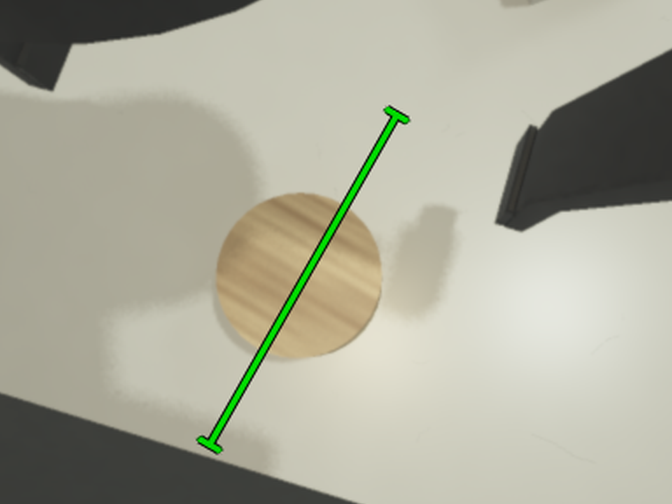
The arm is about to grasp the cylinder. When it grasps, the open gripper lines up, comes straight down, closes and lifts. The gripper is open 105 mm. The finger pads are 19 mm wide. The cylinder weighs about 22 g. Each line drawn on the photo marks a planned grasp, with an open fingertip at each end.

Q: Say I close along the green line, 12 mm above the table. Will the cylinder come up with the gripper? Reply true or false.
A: true
